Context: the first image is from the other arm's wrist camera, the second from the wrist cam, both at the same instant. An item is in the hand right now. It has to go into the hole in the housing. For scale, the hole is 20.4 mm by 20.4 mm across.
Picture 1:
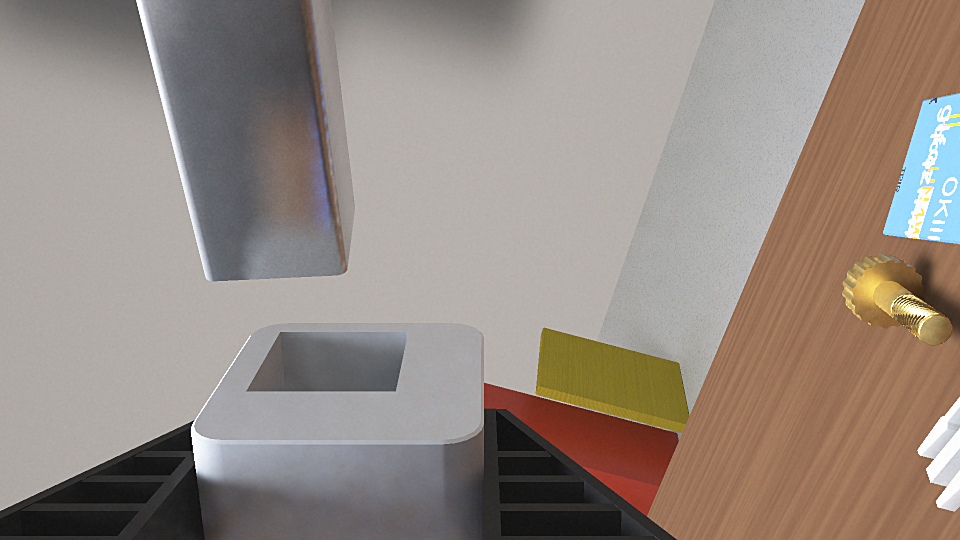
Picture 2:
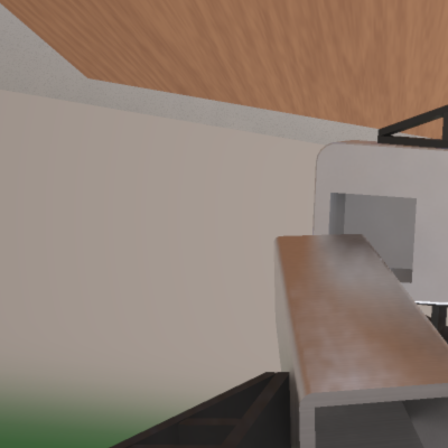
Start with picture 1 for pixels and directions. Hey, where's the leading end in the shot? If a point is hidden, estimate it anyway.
(284, 239)
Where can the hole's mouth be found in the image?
(333, 359)
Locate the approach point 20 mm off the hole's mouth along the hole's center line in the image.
(325, 229)
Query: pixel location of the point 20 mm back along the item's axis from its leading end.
(263, 117)
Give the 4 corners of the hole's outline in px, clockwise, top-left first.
(280, 331), (408, 331), (395, 391), (246, 391)
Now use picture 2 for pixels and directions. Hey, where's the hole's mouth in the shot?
(371, 238)
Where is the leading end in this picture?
(321, 279)
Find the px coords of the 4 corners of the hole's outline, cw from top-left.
(330, 192), (416, 198), (411, 283), (326, 277)
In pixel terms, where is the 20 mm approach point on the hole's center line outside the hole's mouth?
(356, 249)
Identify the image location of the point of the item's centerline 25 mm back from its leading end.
(330, 304)
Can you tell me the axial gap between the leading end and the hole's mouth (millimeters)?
16
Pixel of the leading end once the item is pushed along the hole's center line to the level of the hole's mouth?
(335, 268)
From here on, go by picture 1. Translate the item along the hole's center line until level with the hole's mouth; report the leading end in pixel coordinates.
(292, 336)
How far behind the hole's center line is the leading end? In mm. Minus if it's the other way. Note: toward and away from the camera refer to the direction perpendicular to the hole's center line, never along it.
10
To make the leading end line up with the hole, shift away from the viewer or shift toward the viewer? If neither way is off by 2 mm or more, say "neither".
toward
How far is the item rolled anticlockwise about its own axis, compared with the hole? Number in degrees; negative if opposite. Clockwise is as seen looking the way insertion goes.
3
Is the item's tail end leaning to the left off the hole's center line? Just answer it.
yes
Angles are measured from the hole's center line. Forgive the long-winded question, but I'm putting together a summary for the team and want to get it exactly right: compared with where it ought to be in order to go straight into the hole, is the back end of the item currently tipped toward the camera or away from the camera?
Toward
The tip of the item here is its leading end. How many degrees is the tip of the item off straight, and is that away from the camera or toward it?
15°, away from the camera
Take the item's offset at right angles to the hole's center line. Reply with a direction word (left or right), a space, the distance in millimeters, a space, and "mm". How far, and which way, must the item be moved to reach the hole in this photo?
right 6 mm
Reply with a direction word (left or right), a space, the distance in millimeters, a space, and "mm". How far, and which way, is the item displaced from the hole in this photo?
left 6 mm
